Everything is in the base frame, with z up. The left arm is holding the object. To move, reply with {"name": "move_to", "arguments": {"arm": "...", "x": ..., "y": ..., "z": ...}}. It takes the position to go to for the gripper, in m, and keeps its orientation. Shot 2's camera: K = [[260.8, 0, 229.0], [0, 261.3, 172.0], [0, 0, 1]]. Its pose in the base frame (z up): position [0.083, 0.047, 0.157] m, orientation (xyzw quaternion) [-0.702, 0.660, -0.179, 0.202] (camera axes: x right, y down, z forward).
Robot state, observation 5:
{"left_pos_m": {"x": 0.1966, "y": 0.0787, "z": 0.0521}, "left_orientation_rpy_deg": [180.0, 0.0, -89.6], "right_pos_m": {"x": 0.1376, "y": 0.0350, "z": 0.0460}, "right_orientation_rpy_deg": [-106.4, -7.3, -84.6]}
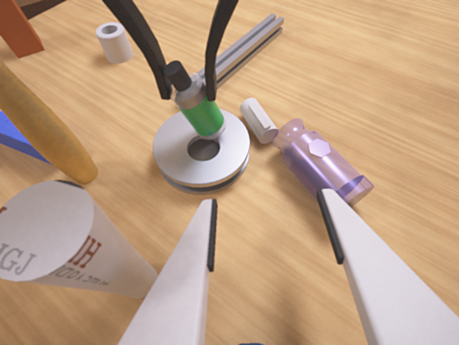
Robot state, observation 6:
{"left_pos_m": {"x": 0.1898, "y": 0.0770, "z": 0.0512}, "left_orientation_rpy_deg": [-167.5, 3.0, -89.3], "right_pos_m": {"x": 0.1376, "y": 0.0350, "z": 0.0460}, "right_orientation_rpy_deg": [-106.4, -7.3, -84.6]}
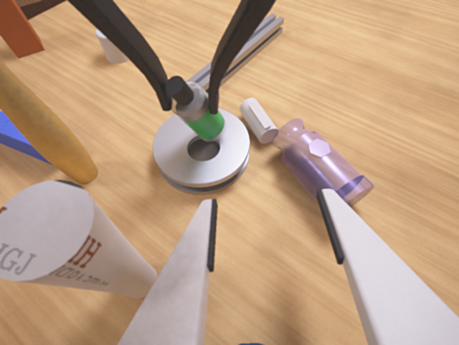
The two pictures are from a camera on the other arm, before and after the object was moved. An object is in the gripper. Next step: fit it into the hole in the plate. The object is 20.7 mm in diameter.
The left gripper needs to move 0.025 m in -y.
{"name": "move_to", "arguments": {"arm": "left", "x": 0.1898, "y": 0.0520, "z": 0.0512}}
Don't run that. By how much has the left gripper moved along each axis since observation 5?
{"x": -0.0068, "y": -0.0017, "z": -0.0009}
